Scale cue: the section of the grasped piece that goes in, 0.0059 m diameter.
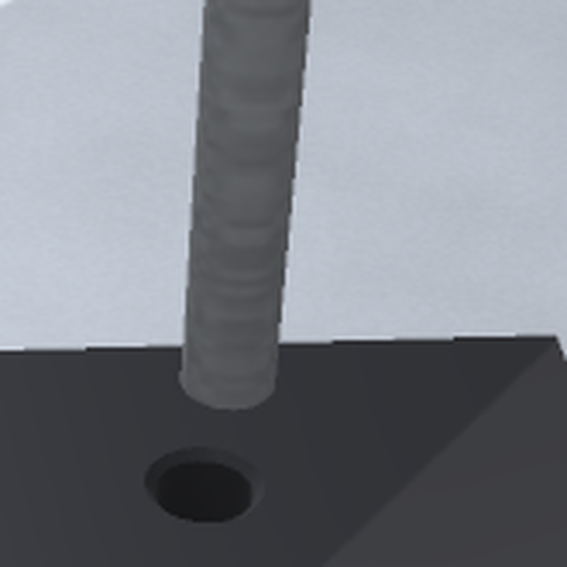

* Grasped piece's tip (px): x=227, y=381
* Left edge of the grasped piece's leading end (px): x=181, y=377
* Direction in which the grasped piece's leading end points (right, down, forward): [-0.06, 0.72, 0.69]
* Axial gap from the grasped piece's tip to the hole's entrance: 8.4 mm
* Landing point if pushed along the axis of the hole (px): x=219, y=486
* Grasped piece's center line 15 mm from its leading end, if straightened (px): x=244, y=172
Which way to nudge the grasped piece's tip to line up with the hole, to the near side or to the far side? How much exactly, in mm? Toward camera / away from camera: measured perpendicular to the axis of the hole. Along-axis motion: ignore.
0.1 mm to the far side
